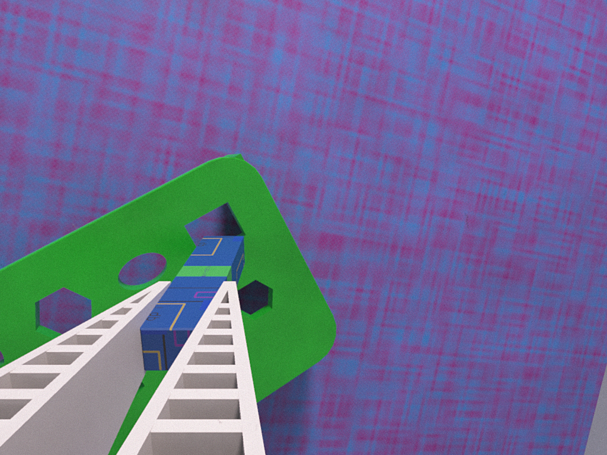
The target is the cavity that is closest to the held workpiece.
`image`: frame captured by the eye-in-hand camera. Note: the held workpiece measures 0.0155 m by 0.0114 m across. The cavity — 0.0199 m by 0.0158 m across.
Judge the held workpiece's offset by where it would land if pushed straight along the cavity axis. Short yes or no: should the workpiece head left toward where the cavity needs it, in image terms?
Yes
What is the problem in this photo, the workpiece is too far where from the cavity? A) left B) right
B
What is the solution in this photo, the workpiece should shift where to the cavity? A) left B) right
A
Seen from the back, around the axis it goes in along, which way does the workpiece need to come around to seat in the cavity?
Counterclockwise
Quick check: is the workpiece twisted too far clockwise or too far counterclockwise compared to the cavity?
clockwise
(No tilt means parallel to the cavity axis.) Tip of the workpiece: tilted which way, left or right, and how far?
18.4° to the right
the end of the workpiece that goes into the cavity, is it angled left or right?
right
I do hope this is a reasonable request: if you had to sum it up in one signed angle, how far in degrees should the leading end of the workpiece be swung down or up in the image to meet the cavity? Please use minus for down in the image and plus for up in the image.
-8.1°
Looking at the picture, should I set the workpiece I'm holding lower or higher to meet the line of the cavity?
higher
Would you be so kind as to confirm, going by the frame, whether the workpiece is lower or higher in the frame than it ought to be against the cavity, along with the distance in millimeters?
Lower, 6 mm
